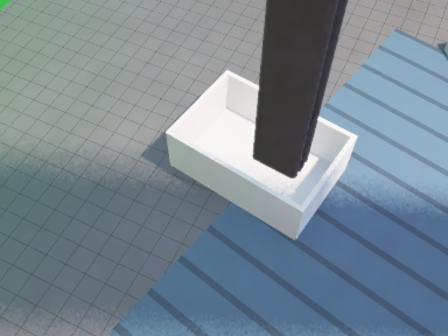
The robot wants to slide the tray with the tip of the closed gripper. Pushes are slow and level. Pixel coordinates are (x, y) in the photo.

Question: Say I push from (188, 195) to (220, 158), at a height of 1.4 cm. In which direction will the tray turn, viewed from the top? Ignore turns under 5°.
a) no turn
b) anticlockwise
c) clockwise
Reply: c
